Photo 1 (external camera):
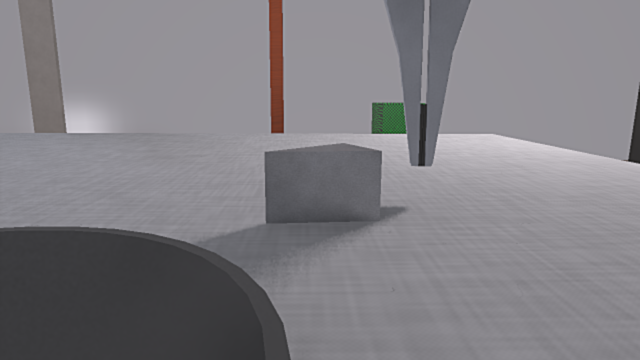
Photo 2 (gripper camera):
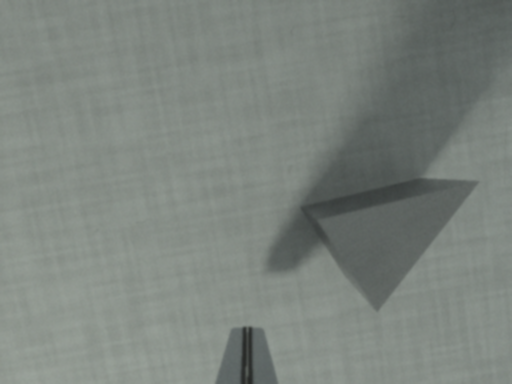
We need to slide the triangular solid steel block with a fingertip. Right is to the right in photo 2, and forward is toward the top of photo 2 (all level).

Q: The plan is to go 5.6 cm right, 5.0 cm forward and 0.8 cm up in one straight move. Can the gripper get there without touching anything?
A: No.
